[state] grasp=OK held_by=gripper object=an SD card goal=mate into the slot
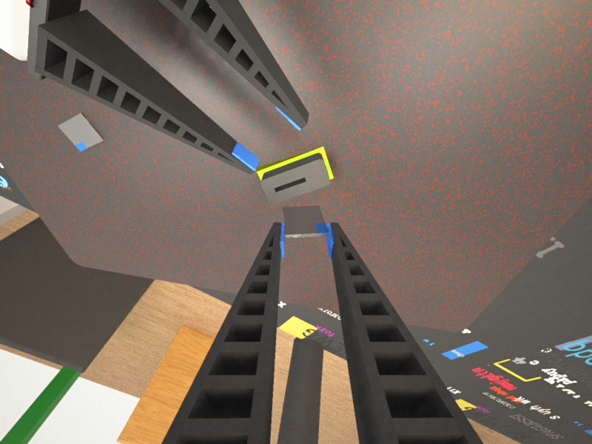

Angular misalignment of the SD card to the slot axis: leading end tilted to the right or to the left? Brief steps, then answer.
Leading end at (300, 207)
30 mm back along its center line: (306, 233)
If it were straight, that would be at (301, 235)
The difference has a component of 5.0 px to the right
At about 1.8 px/mm, that's 5.0 / 1.8 = 2.8 mm
Its tail end leans asin(2.8 / 30) = 5° that way, so its leading end points to the left
Final answer: left
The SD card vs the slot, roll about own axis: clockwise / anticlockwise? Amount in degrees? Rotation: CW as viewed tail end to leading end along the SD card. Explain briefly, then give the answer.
Across its leading end, its midline runs from (282, 208) to (318, 206)
Matched to the slot, that would run from (283, 214) to (318, 200)
So it's rolled about 22° clockwise
Final answer: 22° clockwise
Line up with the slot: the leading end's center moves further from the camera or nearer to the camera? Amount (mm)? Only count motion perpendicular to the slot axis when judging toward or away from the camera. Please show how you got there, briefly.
Leading end at (300, 207), slot at (290, 184)
Gap along the axis ≈ 34.9 mm
Pushed straight in, it lands at (300, 184)
Its miss has a component of 0.8 px nearer to the camera
Scale that way ≈ 1.18 px/mm
Offset = 0.8 / 1.18 = 0.7 mm
Final answer: 0.7 mm further
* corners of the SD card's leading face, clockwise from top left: (282, 206), (319, 205), (318, 208), (282, 209)
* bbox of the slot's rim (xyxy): [273, 177, 306, 192]
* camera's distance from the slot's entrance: 19.4 cm
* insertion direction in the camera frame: [0.00, -0.56, 0.83]
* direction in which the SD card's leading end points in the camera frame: [-0.09, -0.53, 0.85]
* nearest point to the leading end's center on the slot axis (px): (288, 208)
